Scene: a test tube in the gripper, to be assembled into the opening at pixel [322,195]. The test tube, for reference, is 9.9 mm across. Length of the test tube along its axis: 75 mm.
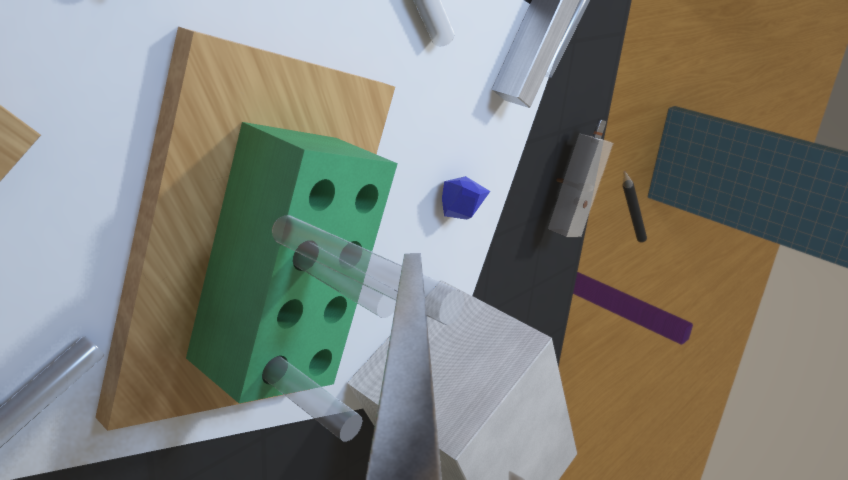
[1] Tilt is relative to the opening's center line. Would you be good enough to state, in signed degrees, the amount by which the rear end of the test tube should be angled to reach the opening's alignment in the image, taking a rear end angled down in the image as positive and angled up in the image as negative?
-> +3°
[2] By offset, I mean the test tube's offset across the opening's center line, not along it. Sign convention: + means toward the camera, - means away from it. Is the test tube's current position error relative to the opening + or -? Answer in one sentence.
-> The error is +.
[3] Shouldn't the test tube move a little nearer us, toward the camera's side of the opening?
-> No
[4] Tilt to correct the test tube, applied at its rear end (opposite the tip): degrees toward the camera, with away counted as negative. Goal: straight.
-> -3°
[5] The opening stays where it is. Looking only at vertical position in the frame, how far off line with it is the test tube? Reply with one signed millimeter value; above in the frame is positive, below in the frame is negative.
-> -16.1 mm
